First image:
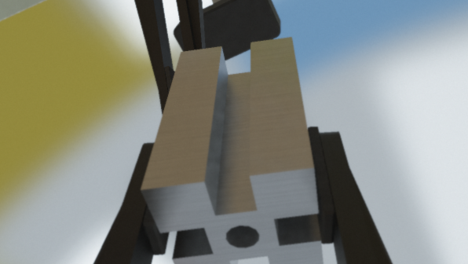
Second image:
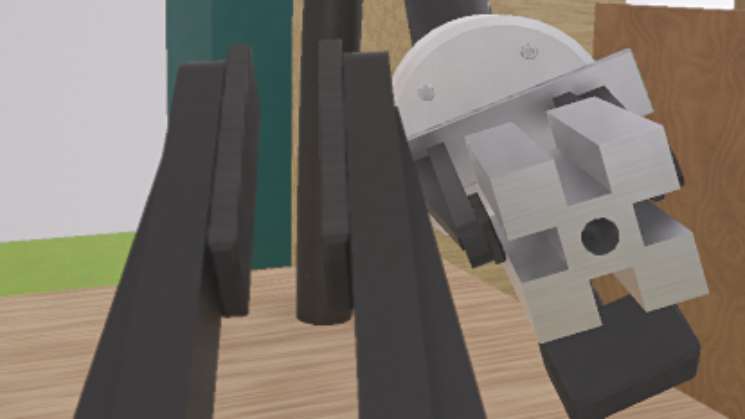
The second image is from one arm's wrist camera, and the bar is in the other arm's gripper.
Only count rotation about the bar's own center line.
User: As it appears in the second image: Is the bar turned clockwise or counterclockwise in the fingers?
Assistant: clockwise
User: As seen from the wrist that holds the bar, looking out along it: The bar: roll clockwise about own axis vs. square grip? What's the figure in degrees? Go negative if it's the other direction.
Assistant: -5
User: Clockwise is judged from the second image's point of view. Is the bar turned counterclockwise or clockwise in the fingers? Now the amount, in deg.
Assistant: clockwise, 5°
